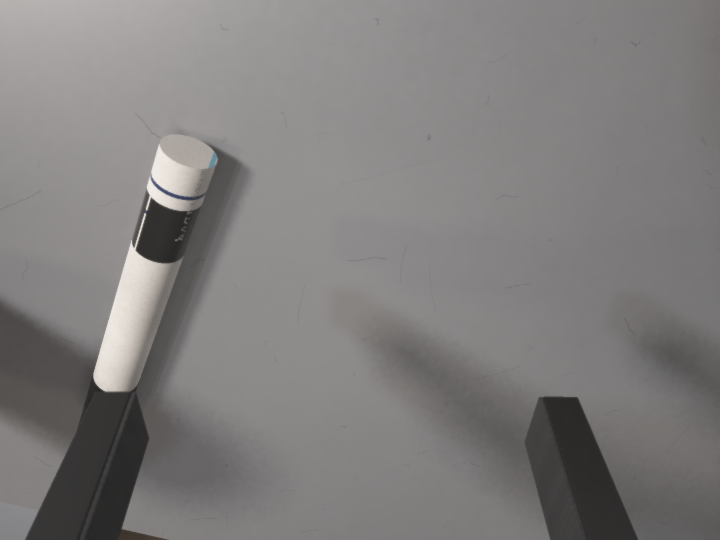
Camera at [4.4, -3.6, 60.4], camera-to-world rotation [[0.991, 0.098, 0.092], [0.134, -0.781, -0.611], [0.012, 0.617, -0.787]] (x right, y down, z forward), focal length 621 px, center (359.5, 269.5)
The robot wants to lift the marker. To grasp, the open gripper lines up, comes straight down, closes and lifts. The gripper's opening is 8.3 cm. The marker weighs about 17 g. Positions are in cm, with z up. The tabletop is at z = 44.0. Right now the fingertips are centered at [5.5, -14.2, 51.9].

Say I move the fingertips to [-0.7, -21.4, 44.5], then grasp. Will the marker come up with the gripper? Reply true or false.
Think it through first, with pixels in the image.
Open fingertips: [36, 365] and [263, 368]
Their height above the table: 0.5 cm
Way in: clear.
The fingers overlap it by 1.1 cm from their tips.
Width at the pads: 2.1 cm
Once gripped, the pads press on it head-on.
Weight: about 17 g
Center of mass: [134, 321], 2.8 cm horizontally from the middle of where it's gripped
The pads can hold that.
Answer: true

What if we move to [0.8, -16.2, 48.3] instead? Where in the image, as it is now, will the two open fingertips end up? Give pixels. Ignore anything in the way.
[2, 343] and [310, 347]

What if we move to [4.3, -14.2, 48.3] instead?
[131, 298] and [453, 303]
